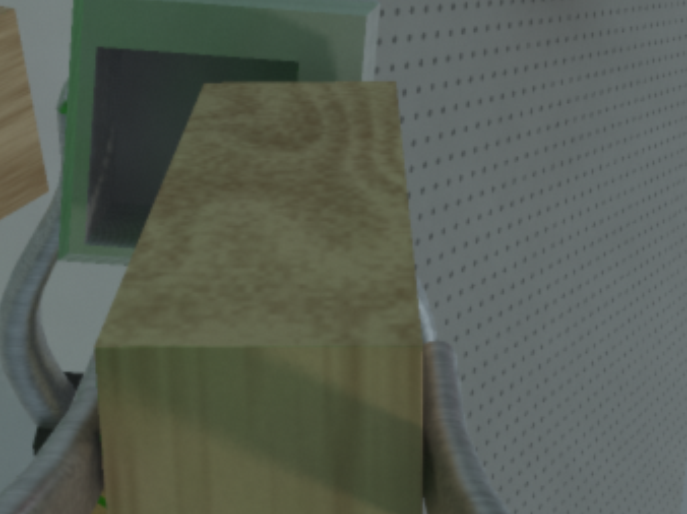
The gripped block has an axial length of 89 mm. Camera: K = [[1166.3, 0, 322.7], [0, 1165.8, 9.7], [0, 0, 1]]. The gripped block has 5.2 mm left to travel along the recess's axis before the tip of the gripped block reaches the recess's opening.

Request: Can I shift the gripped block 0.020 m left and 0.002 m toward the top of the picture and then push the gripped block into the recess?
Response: Not yet. Tilt the gripped block's back end 2° right and 9° toward the top of the picture, pivoting on its tip. Twist it 5° clockwise, as seen from its back end. Then make that move, and push it straight in.
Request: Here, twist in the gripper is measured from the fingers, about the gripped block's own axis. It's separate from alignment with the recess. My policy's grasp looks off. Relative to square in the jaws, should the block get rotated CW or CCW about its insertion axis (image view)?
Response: CW
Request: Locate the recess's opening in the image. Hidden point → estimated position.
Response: (191, 153)
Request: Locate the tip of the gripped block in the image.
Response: (302, 171)
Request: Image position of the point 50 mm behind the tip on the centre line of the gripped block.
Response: (285, 309)
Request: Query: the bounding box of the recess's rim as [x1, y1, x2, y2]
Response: [84, 46, 298, 259]
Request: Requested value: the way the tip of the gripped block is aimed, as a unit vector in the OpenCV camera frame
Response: [0.03, -0.25, 0.97]
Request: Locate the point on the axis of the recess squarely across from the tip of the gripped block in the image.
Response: (188, 159)
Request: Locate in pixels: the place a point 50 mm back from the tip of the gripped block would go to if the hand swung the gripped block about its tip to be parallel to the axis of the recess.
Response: (300, 252)
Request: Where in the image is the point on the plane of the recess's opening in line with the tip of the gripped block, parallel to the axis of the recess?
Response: (302, 165)
